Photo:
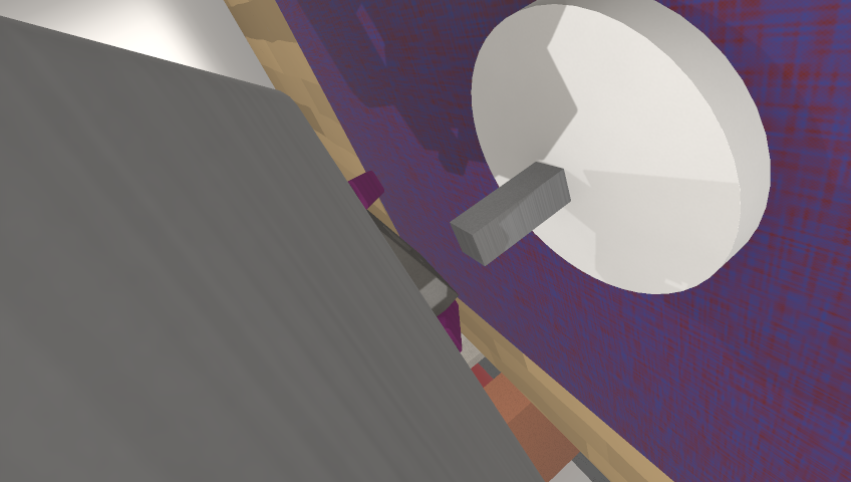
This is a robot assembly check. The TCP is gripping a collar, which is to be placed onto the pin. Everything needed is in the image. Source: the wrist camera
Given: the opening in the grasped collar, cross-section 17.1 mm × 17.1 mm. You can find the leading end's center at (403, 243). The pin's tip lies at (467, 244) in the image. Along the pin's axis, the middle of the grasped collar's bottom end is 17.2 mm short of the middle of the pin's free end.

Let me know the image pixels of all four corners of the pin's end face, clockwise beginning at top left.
(449, 222), (472, 235), (485, 266), (462, 251)
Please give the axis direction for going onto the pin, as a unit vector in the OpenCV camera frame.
[0.79, -0.56, 0.24]
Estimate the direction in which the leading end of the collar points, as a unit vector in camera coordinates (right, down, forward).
[0.67, -0.75, -0.02]
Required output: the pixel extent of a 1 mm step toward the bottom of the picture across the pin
2.8
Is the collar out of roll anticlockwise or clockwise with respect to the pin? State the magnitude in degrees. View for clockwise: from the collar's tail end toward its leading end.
6 degrees anticlockwise
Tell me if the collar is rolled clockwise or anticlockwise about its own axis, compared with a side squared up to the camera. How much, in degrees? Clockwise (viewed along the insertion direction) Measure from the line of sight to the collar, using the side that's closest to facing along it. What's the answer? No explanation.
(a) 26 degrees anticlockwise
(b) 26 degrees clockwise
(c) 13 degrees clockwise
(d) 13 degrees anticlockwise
b
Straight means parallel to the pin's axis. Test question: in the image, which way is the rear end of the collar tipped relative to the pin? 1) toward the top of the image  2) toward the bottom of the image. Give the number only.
2
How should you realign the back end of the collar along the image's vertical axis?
Tilt it up
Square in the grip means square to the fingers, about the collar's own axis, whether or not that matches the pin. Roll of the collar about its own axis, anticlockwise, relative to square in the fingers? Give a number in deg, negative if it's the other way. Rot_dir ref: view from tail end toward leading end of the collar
-17
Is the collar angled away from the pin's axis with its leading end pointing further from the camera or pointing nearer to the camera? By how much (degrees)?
15 degrees nearer
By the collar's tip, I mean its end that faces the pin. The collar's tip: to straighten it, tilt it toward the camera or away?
Away, by 15°.
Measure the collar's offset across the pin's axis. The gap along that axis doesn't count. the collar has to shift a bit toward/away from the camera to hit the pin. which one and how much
toward, 10.1 mm
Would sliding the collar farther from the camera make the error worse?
Yes
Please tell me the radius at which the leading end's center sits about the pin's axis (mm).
17.0
